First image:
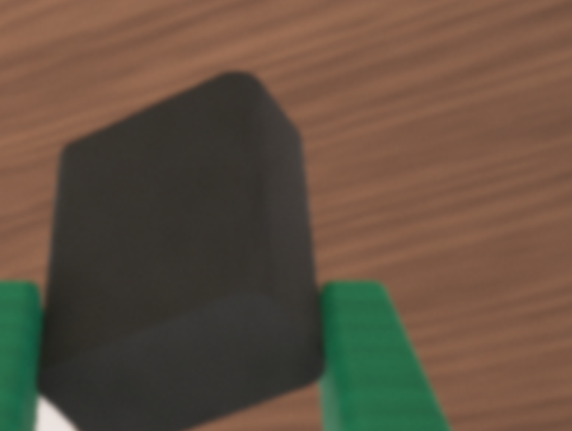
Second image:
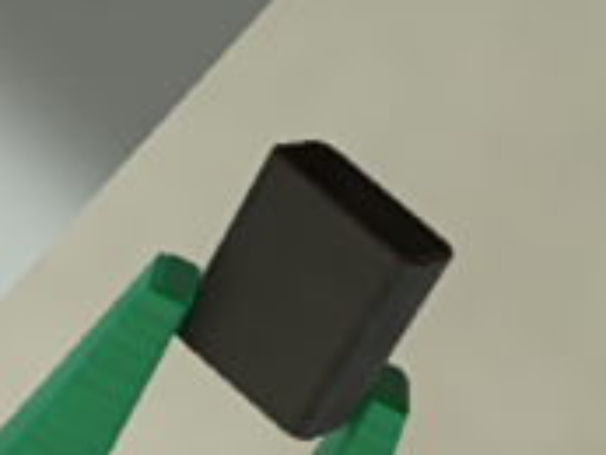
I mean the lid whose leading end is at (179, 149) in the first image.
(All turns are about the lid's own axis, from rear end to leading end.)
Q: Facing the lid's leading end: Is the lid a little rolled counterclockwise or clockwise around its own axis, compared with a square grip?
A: Clockwise
